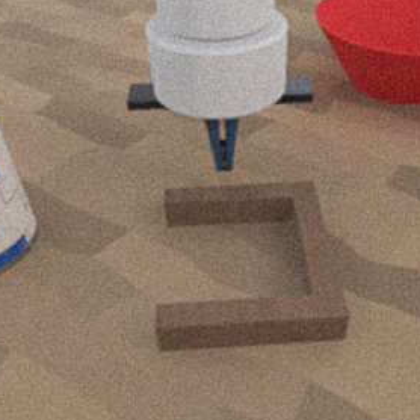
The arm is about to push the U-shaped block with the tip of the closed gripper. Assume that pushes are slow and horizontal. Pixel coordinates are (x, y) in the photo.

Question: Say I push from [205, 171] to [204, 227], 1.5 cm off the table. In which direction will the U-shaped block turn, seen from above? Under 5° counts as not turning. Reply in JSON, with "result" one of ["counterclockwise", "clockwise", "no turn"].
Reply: {"result": "counterclockwise"}
